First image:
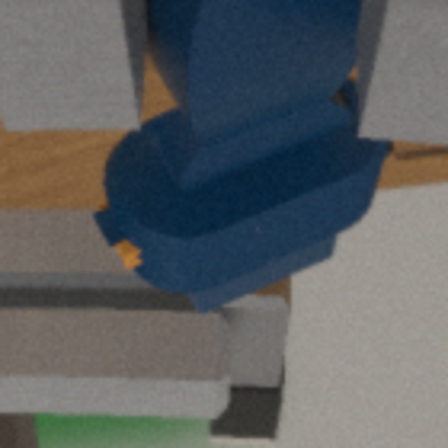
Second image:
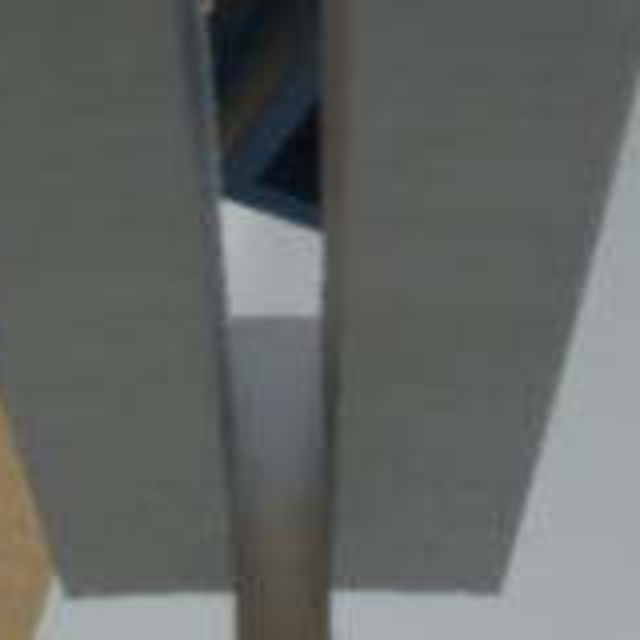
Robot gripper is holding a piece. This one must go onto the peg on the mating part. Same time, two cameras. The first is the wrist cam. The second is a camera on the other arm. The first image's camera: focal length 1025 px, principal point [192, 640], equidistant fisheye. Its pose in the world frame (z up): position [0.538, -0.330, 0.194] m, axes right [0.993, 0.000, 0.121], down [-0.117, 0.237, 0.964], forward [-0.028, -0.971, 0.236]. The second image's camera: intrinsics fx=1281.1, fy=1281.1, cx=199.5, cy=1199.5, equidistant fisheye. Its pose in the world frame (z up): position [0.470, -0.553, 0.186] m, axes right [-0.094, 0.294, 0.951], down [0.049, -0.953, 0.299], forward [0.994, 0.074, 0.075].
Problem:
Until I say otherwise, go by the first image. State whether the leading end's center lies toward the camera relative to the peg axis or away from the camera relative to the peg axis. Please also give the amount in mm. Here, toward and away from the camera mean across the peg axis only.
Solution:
toward, 4 mm
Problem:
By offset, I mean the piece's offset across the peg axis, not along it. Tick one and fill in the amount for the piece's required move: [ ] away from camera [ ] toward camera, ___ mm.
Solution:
Away from camera, 4 mm
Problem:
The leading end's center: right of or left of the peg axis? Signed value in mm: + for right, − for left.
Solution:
-1
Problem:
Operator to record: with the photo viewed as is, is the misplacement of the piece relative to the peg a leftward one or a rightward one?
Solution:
Leftward
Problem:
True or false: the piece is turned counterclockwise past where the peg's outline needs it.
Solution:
True
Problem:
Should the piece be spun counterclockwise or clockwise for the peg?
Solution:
Clockwise
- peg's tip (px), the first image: [251, 285]
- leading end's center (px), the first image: [244, 243]
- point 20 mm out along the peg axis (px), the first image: [254, 227]
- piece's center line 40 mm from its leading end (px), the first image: [250, 63]
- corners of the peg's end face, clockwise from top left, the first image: [220, 274], [282, 277], [281, 296], [220, 293]
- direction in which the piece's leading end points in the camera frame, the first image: [0.03, 0.05, 1.00]
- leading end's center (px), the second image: [320, 152]
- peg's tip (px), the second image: [276, 352]
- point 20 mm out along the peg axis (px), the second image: [271, 188]
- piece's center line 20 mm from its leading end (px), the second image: [310, 30]
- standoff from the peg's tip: 24 mm
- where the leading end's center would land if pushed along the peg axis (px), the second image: [332, 342]
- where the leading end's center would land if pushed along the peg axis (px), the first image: [242, 311]
